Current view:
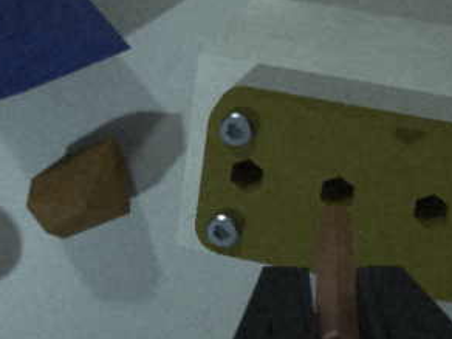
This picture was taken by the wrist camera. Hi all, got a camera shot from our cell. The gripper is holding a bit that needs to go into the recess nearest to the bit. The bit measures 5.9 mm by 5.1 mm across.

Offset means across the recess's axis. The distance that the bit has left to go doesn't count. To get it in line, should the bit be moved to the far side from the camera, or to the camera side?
To the far side from the camera, 2 mm.
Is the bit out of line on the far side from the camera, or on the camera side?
On the camera side, 2 mm.
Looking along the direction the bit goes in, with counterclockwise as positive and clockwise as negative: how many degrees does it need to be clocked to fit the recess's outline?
-8°
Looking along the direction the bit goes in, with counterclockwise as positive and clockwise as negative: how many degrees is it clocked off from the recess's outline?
8°
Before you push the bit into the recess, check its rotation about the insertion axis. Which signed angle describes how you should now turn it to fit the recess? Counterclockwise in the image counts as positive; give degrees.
-8°
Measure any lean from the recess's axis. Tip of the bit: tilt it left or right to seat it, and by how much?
Right by 3°
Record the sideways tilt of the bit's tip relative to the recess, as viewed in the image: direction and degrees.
Left, 3°
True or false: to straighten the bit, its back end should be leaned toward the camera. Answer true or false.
false
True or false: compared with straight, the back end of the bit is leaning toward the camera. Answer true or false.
true
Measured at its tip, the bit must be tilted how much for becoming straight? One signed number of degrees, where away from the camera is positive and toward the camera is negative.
-3°
